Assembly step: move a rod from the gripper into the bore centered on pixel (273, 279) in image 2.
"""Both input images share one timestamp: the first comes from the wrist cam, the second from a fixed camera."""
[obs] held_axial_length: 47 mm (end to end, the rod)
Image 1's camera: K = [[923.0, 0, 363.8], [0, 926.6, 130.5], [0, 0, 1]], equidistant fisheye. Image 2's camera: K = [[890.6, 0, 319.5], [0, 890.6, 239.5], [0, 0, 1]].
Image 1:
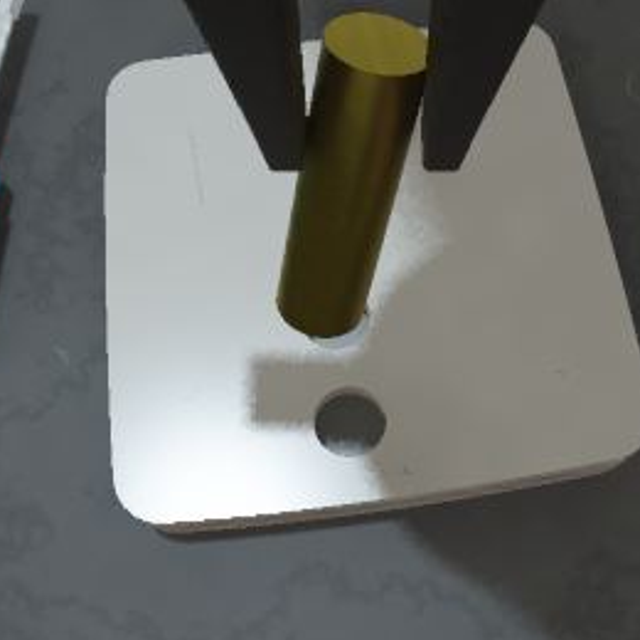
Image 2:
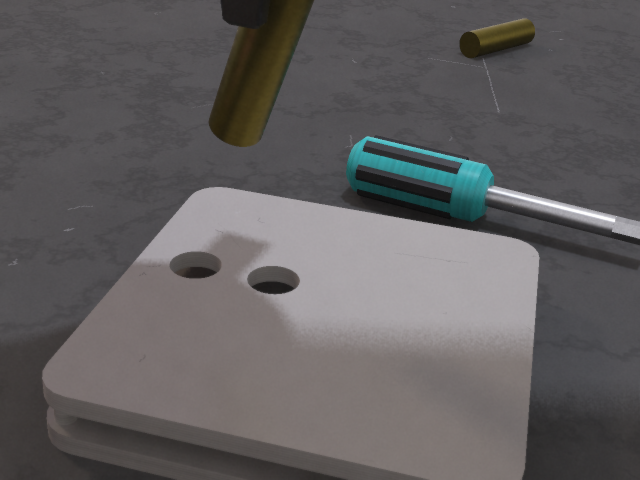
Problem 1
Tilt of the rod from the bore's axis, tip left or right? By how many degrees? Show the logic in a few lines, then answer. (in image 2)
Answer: Tip at (235, 127)
30 mm back along its center line: (270, 28)
If it were straight, that would be at (238, 4)
The difference has a component of 33.1 px right
At about 4.5 px/mm, that's 33.1 / 4.5 = 7.4 mm
Its top leans asin(7.4 / 30) = 14° that way, so its tip points left
So: Left, 14 degrees
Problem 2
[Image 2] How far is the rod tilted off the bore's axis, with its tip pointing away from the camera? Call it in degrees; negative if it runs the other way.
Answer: 19
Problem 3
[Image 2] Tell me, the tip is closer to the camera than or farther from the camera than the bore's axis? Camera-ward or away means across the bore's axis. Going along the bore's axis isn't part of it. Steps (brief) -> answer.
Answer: Image 2: tip at (235, 127), bore at (273, 279)
Image 1: tip at (320, 303), bore at (335, 316)
Let g be the gap along the axis, d the offset away from image 2's camera, and s the offset to the right in image 2
s ≈ -10.8 mm
In image 2 it looks 36.6 mm out along the axis: 0.84 g + 0.54 d + 0.01 s = 36.6
In image 1 it looks -2.1 mm across the axis (right is positive): -0.94 d - 0.33 s = -2.1
Solving: g = 39.8 mm, d = 6.0 mm
So: Farther
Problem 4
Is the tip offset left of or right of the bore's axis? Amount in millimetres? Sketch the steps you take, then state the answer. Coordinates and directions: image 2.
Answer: Tip at (235, 127), bore at (273, 279)
Gap along the axis ≈ 39.7 mm
Pushed straight in, it lands at (232, 266)
Its miss has a component of 41.1 px left
Scale that way ≈ 3.82 px/mm
Offset = 41.1 / 3.82 = 10.8 mm
So: Left, 10.8 mm
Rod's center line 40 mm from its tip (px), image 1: (368, 90)
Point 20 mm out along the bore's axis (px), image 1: (332, 277)
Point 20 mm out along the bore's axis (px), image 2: (276, 211)
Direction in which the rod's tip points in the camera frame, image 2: [-0.32, 0.63, 0.71]
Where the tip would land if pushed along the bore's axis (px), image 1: (329, 376)
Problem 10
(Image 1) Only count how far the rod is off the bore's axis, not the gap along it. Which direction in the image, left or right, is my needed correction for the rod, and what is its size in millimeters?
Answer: Right, 2.4 mm
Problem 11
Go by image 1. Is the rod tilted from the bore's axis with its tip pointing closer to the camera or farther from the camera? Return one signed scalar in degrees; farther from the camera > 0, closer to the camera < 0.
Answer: -20
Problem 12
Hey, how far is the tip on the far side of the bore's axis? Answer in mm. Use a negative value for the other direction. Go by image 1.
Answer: -12.1
